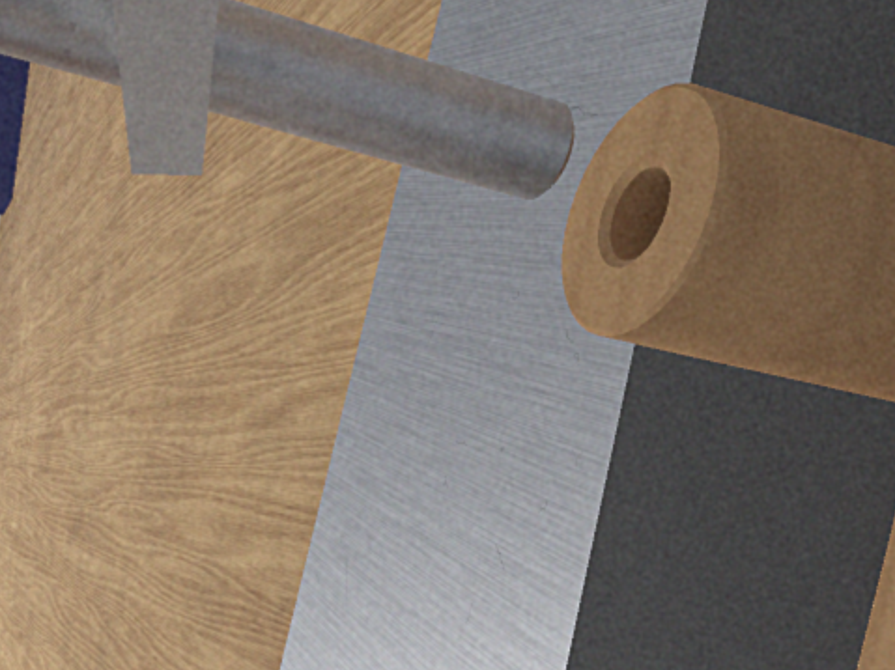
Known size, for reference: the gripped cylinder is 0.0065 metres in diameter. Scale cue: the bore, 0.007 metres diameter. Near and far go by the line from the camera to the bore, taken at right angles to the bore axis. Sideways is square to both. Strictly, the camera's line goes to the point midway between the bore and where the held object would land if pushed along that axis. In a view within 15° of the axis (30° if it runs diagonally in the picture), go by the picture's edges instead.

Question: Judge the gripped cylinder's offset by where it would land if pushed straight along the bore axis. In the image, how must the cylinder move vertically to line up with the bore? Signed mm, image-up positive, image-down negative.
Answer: -2.3 mm
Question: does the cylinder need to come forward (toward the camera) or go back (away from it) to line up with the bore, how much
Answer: back, 4.4 mm
